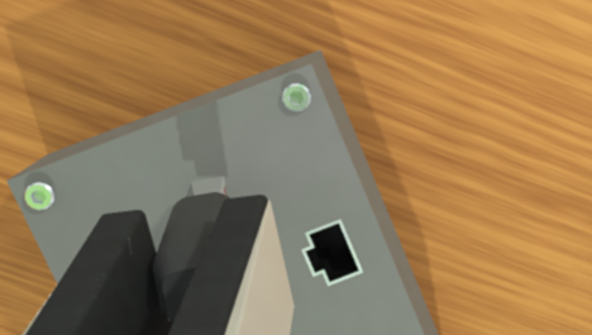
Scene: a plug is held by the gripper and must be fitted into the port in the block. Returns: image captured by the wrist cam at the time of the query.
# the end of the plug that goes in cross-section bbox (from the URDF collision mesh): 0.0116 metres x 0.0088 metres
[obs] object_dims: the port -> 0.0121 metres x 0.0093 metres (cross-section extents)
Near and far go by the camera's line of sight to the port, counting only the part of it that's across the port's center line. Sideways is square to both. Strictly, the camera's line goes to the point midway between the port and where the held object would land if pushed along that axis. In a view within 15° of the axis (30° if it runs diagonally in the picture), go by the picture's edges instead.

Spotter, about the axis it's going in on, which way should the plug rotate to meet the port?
Counterclockwise
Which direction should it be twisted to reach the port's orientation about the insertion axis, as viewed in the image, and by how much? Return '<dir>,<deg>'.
counterclockwise,14
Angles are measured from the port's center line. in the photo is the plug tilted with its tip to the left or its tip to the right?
left
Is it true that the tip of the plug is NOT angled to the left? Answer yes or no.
no
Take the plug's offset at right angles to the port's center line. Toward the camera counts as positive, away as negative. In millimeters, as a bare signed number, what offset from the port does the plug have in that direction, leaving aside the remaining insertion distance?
3.0
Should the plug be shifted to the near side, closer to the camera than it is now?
No
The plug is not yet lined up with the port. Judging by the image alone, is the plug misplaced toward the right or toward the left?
Toward the left
